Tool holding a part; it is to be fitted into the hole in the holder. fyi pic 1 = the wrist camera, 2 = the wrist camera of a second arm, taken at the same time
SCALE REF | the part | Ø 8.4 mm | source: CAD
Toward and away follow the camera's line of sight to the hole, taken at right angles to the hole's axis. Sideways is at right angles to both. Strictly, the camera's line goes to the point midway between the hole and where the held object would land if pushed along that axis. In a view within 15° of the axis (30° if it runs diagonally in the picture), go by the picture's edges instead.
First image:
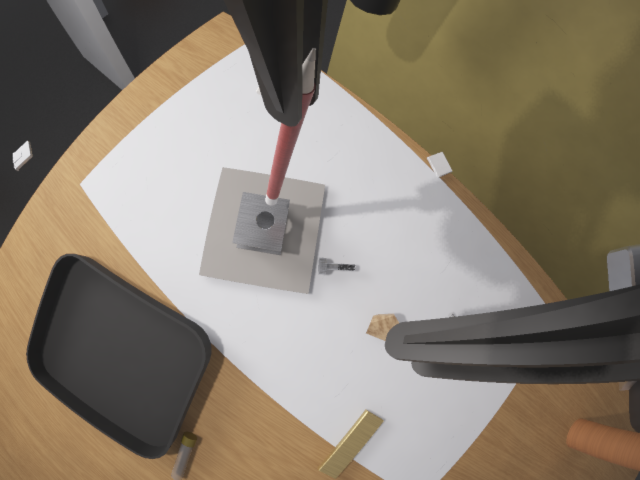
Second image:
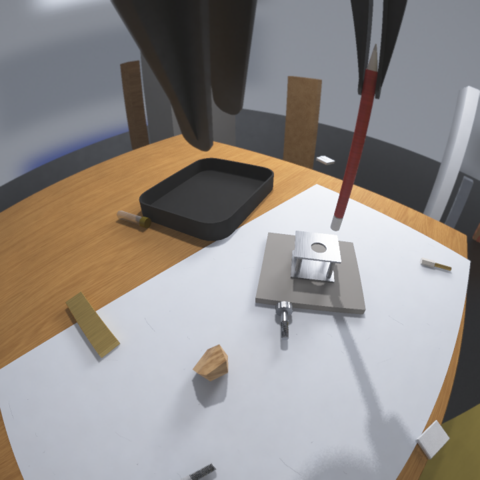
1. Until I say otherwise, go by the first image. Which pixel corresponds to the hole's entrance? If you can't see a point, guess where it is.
(265, 219)
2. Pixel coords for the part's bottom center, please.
(271, 200)
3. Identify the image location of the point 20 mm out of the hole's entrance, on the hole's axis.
(264, 213)
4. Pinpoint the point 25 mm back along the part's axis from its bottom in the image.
(274, 188)
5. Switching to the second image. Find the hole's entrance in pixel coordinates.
(318, 247)
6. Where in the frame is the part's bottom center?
(334, 228)
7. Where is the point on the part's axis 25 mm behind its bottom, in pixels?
(341, 204)
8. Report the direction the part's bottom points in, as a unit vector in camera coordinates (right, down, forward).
[0.00, 0.73, 0.69]
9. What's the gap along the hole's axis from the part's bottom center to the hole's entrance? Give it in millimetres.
25 mm
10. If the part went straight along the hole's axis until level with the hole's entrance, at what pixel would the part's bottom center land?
(328, 251)
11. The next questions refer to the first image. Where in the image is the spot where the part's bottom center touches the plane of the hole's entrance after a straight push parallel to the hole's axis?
(271, 209)
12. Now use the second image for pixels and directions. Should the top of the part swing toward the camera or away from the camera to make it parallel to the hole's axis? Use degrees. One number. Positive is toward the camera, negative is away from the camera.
-4
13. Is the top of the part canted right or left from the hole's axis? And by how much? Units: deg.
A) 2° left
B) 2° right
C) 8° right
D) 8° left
B
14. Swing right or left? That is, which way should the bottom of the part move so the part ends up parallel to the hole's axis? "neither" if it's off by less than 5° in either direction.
neither
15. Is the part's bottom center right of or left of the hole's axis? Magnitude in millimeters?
10 mm right
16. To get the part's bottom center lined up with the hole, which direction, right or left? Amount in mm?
10 mm left
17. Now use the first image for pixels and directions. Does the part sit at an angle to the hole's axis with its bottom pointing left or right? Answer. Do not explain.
left
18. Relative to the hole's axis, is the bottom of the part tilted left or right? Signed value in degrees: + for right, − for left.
-5
